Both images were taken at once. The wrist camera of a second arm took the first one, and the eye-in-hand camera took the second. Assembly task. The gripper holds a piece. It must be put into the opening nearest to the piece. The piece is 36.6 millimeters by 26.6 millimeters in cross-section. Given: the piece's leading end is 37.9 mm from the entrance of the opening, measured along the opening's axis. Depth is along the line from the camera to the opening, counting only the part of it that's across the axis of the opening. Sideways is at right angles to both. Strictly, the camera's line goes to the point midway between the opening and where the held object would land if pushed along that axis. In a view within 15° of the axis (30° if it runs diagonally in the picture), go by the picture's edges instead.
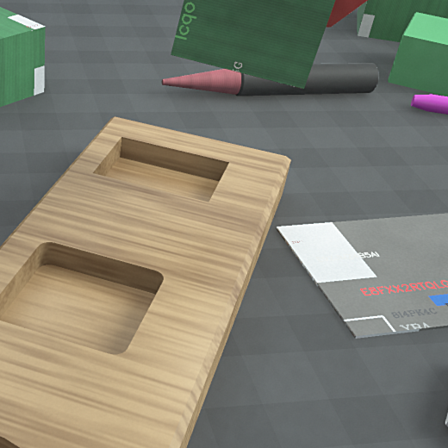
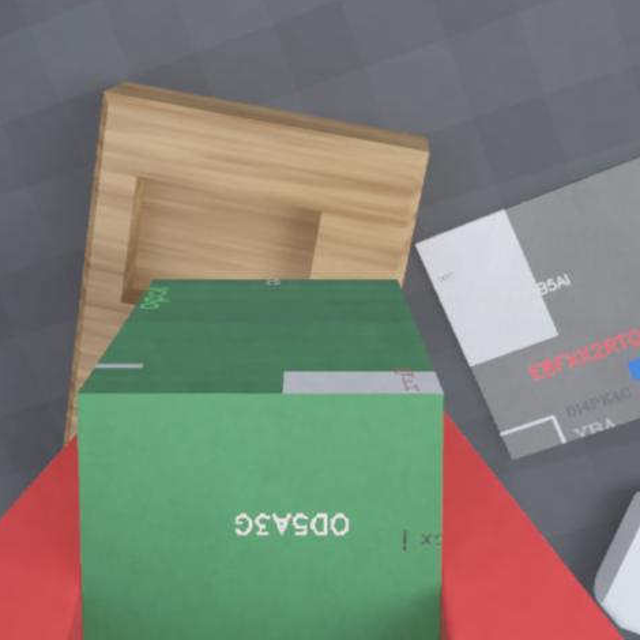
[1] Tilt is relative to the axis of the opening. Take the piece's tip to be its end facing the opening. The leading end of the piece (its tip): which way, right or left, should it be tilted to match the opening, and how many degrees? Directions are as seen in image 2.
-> Right, 3°
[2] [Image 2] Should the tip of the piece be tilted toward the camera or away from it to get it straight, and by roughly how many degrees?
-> Toward the camera, 8°
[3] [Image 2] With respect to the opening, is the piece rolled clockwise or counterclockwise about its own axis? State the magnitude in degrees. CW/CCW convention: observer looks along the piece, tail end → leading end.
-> counterclockwise, 10 degrees
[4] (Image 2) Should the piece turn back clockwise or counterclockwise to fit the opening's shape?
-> clockwise
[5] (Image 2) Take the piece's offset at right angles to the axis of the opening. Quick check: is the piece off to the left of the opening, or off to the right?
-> It's off to the right.
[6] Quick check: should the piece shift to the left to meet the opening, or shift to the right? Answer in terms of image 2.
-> It should shift to the left.
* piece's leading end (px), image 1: [238, 59]
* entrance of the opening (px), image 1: [162, 167]
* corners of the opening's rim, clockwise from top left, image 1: [121, 136], [229, 162], [208, 202], [92, 173]
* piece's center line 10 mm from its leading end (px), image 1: [249, 22]
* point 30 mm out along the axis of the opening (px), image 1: [175, 75]
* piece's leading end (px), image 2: [275, 365]
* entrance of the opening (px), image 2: [218, 258]
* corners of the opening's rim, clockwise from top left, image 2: [136, 175], [321, 211], [299, 339], [120, 302]
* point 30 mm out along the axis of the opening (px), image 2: [178, 325]
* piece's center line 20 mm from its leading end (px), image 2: [269, 427]
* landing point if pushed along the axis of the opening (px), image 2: [303, 270]
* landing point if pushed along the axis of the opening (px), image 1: [215, 178]
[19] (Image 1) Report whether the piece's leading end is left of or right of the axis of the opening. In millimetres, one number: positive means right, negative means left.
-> 17.0
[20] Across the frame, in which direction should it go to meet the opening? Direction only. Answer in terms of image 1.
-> left
